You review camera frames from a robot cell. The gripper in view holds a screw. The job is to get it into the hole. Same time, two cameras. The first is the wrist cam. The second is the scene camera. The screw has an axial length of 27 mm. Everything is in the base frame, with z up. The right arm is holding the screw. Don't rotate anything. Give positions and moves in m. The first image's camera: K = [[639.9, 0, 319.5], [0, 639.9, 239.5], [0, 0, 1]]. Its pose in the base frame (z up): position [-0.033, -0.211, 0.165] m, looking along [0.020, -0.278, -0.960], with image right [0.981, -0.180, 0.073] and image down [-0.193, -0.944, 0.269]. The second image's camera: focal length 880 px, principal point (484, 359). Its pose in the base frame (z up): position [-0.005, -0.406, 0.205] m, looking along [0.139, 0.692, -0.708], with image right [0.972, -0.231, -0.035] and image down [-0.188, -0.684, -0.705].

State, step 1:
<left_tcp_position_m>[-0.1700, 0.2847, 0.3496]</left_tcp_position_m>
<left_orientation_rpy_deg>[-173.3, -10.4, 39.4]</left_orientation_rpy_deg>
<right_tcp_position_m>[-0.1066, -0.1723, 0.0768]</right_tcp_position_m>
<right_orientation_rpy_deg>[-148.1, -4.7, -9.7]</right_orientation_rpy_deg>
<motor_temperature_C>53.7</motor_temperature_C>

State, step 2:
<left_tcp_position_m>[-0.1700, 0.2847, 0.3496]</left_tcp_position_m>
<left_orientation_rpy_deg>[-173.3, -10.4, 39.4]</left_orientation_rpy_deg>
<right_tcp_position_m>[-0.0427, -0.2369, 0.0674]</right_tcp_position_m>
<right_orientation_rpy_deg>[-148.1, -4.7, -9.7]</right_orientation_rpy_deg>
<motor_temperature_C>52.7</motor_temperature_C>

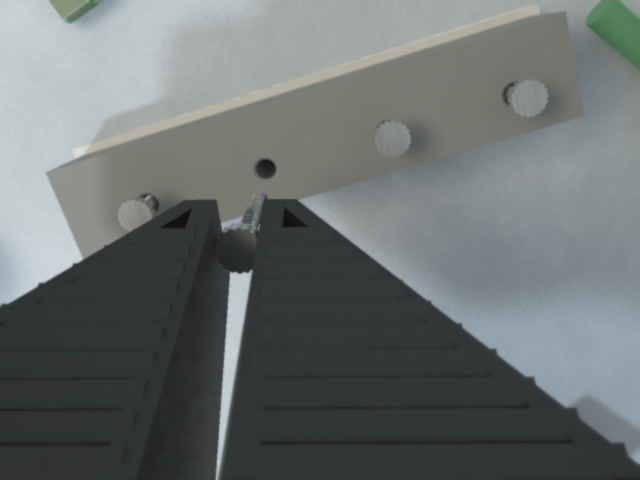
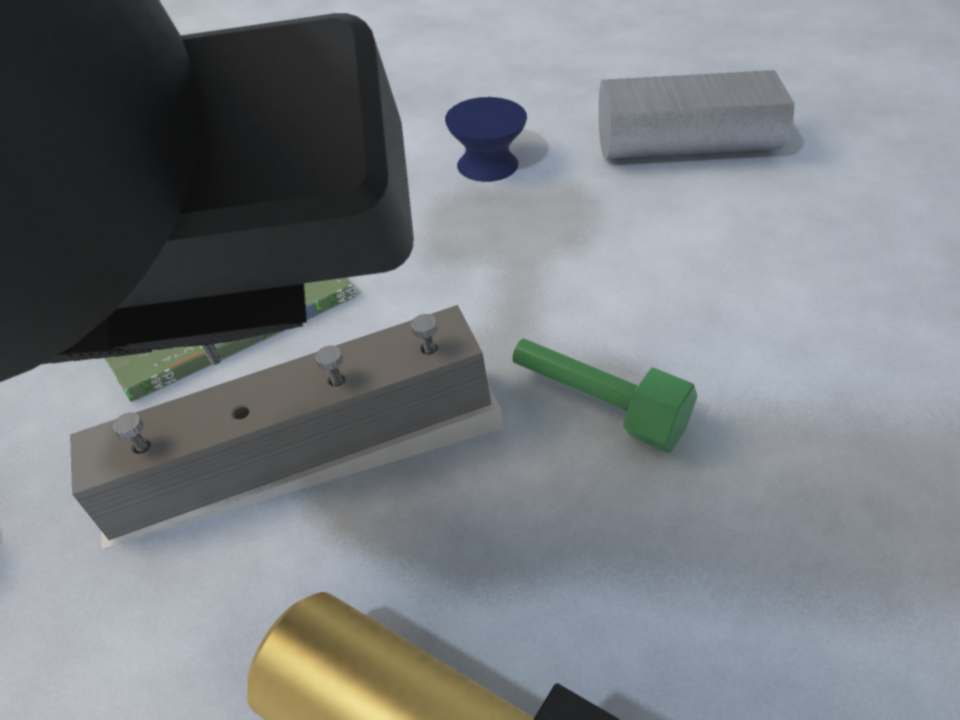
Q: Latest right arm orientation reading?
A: [-148.1, -4.7, -9.7]
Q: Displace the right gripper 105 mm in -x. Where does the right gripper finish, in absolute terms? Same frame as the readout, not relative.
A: [-0.1477, -0.2369, 0.0674]
